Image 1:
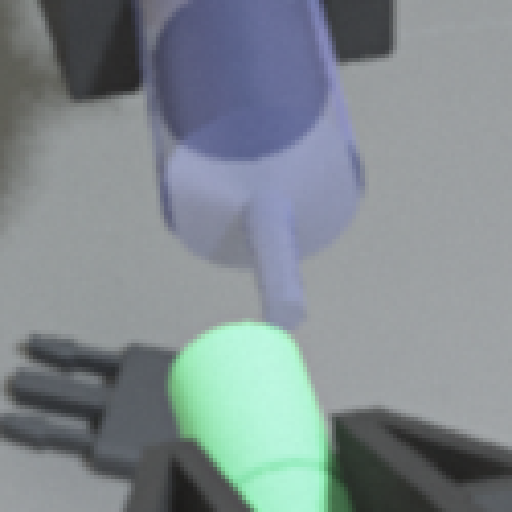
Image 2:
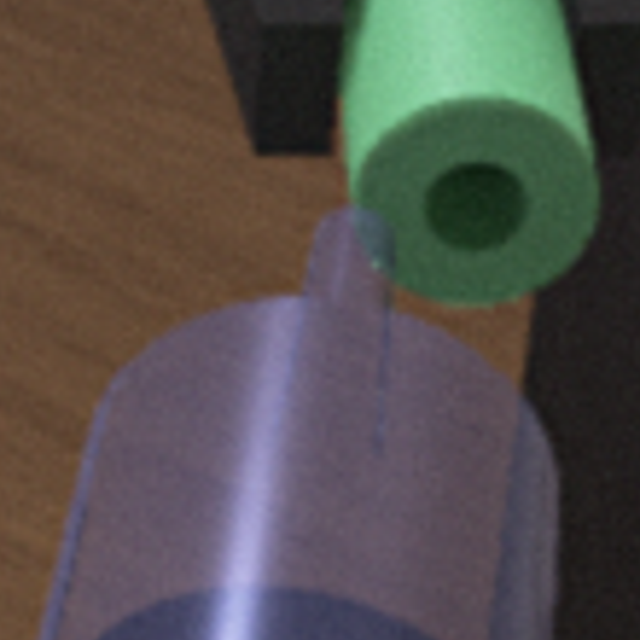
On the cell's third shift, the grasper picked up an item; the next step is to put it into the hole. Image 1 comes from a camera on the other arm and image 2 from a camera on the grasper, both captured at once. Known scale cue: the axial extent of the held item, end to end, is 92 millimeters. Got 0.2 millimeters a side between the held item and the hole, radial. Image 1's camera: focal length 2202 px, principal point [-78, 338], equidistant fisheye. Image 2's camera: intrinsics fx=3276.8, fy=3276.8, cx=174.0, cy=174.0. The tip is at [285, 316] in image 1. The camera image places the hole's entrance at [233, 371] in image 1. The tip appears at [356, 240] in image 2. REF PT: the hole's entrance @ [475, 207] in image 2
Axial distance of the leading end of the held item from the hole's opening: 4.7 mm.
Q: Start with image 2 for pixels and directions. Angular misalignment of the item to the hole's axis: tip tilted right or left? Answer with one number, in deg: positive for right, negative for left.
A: 8
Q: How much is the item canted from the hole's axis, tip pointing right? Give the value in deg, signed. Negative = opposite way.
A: 8
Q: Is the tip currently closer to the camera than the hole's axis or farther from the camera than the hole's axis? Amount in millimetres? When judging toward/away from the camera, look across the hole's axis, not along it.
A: Closer, 1.9 mm
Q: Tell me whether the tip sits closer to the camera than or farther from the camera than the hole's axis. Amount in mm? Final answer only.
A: Closer, 1.9 mm
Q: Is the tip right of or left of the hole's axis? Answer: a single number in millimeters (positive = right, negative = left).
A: -5.8
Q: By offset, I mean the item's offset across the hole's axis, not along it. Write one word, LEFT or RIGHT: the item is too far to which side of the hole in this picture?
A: LEFT
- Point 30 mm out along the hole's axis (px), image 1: [163, 160]
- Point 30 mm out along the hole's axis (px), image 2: [534, 594]
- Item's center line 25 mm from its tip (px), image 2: [305, 589]
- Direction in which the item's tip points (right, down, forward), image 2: [0.13, -0.55, 0.82]
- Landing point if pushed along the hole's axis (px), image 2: [351, 188]
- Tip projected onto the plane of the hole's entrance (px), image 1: [298, 352]
